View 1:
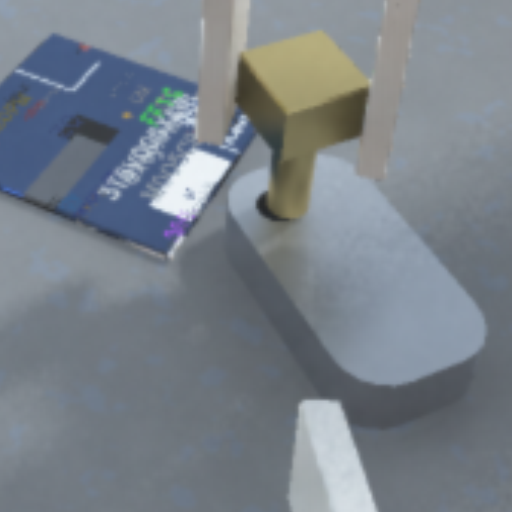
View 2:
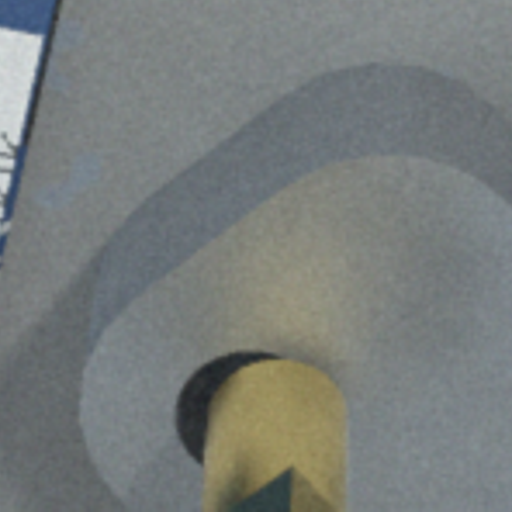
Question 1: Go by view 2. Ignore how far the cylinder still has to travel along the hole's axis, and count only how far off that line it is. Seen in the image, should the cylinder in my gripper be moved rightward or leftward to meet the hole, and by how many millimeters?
Leftward, 1.9 mm
